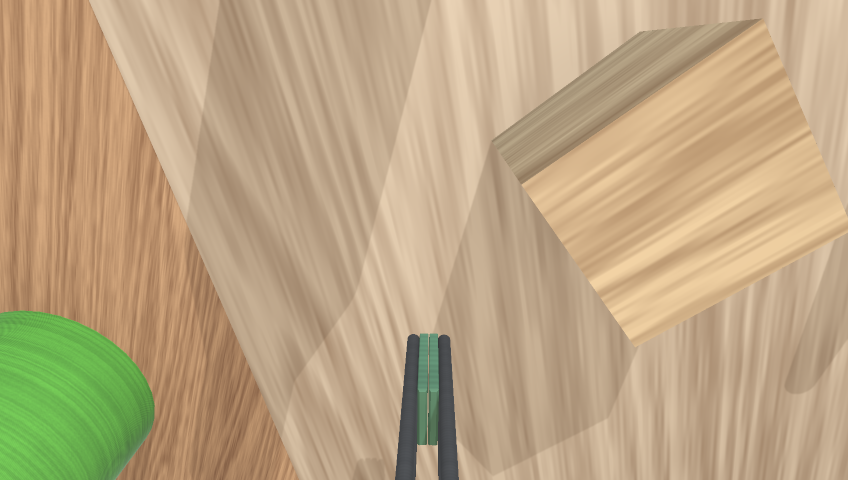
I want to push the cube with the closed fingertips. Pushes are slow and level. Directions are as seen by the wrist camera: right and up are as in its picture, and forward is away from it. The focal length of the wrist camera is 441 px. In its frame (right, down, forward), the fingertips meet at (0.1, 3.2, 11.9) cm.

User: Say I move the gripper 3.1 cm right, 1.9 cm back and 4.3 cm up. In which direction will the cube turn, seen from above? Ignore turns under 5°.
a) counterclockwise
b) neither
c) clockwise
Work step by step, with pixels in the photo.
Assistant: The push goes from (428, 358) to (567, 190).
In the photo, it goes mostly up.
The center of mass is at (637, 176). Projected to the push's height, it's at (679, 201).
The push's line passes left of the center of mass.
Pushing up, left of the center of mass, turns it clockwise.
Answer: c
